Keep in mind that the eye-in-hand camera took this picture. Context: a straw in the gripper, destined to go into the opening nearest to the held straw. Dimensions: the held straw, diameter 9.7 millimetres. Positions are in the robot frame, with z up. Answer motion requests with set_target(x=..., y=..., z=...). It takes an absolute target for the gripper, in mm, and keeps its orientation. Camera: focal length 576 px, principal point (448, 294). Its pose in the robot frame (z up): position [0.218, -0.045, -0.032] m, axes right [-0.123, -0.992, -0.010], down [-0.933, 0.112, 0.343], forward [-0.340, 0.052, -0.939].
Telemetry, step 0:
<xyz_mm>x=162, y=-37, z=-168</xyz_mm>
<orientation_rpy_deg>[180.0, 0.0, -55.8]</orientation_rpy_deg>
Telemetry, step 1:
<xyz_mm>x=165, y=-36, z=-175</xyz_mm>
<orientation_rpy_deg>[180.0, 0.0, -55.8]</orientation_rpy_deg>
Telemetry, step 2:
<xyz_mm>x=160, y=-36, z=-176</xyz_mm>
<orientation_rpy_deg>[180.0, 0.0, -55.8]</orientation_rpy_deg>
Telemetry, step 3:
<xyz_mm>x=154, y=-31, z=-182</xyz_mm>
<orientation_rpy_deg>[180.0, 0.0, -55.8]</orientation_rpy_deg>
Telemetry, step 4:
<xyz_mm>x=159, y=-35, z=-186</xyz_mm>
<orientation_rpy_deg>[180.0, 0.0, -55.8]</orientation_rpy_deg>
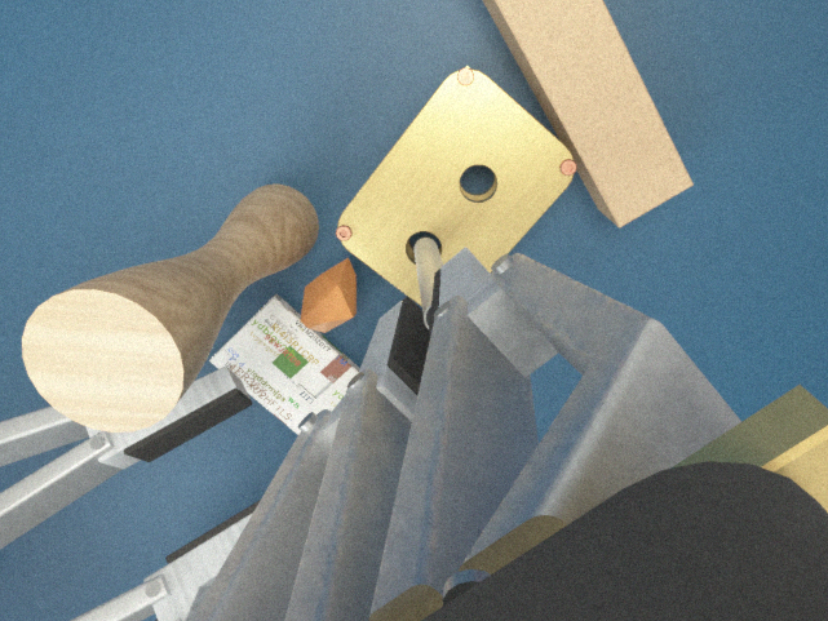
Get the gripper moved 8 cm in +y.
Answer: set_target(x=159, y=45, z=-186)
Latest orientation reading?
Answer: [180.0, 0.0, -55.8]
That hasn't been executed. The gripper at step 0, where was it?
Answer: x=162, y=-37, z=-168
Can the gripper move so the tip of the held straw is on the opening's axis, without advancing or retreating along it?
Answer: set_target(x=157, y=-34, z=-186)
